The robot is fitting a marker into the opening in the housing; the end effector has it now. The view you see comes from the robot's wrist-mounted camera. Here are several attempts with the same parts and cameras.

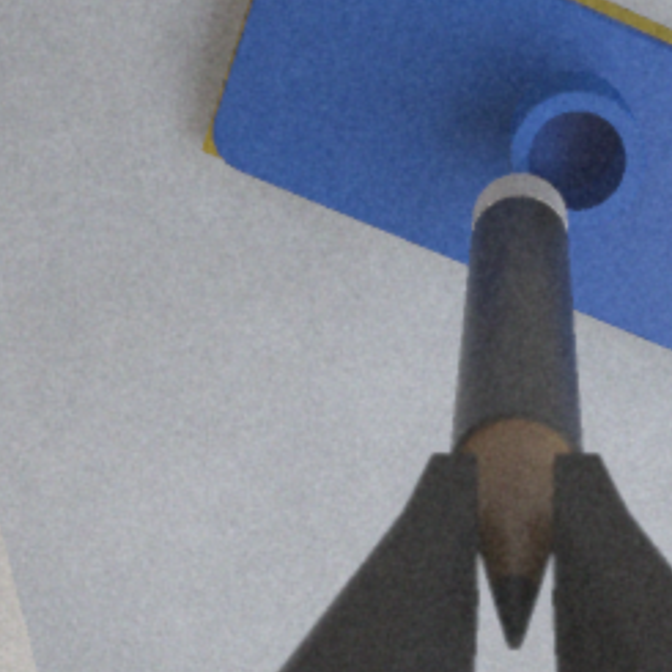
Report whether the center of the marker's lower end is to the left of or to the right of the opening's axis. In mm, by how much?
left, 10 mm
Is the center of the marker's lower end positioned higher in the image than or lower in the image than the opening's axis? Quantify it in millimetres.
lower, 10 mm
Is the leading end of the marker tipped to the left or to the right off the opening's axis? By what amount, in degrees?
0°
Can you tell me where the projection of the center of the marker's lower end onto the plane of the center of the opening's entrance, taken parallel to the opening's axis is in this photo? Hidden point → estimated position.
[519, 217]
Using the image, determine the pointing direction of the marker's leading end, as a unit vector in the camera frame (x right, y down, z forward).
[0.01, -0.52, 0.85]

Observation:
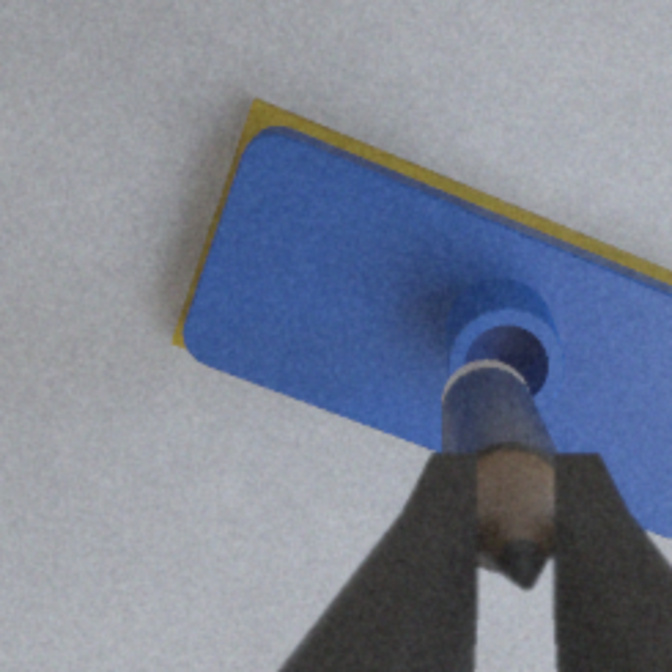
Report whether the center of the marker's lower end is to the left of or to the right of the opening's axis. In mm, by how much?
left, 5 mm
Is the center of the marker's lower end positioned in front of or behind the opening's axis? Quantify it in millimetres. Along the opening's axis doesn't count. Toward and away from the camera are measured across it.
in front, 1 mm
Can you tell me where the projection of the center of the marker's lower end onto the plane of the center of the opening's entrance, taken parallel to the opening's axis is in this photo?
[480, 364]
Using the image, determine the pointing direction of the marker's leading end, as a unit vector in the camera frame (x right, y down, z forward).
[-0.05, -0.23, 0.97]

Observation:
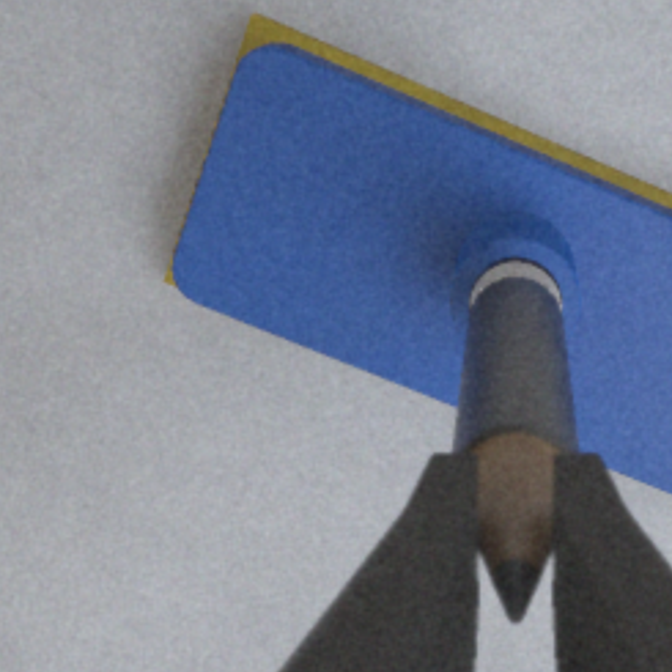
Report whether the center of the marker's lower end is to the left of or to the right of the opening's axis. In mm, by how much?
0 mm
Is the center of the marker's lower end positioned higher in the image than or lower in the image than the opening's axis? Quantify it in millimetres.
0 mm
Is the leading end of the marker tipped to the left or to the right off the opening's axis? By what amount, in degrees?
0°
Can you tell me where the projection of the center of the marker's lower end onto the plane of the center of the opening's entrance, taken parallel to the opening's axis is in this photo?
[515, 303]
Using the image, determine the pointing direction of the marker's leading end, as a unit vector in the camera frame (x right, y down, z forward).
[0.00, -0.39, 0.92]
